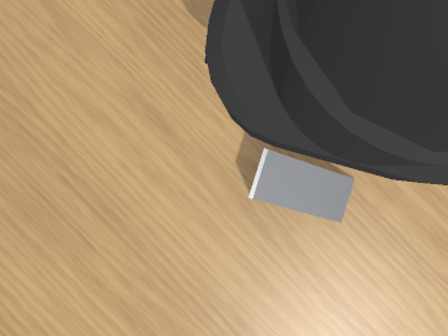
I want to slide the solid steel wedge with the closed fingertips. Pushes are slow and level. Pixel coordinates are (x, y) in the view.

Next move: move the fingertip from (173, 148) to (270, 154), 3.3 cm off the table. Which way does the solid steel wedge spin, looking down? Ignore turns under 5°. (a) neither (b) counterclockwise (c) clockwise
c
